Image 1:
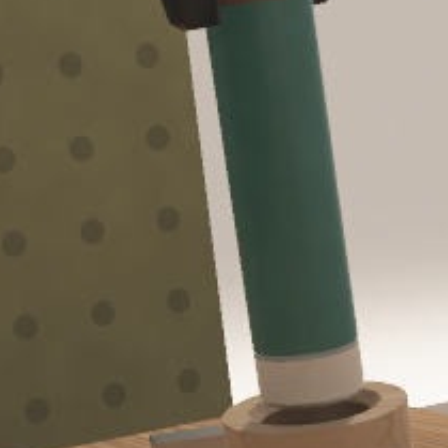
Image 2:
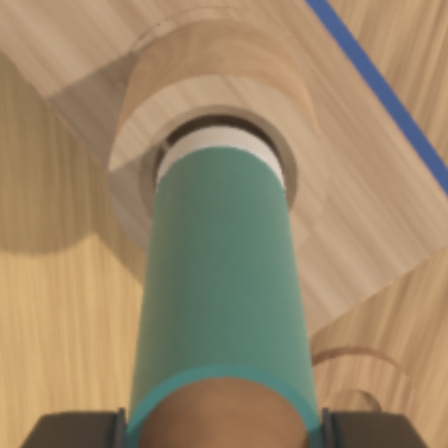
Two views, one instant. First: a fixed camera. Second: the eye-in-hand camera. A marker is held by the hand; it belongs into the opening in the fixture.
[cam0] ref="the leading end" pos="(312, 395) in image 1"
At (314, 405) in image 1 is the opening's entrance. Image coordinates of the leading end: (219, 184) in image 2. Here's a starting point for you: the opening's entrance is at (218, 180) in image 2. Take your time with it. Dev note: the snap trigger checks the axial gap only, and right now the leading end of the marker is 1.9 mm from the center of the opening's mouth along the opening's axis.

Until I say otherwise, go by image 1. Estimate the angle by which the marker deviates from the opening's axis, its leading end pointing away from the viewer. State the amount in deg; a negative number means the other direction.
0.1

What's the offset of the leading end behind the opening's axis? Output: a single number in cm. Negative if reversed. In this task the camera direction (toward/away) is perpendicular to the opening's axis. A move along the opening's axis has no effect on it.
0.03

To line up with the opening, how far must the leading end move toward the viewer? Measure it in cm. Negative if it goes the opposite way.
0.03
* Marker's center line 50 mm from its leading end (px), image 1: (272, 109)
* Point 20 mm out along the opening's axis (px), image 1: (298, 293)
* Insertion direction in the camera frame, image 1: [0.15, 0.97, 0.19]
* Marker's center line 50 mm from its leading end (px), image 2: (222, 352)
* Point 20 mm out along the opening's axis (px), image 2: (219, 234)
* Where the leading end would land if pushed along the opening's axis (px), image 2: (219, 179)
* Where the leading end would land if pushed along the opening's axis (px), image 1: (314, 405)

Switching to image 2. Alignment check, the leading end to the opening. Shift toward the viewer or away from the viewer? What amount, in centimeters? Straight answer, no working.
Away, 0.01 cm

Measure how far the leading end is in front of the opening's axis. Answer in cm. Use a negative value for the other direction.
0.01
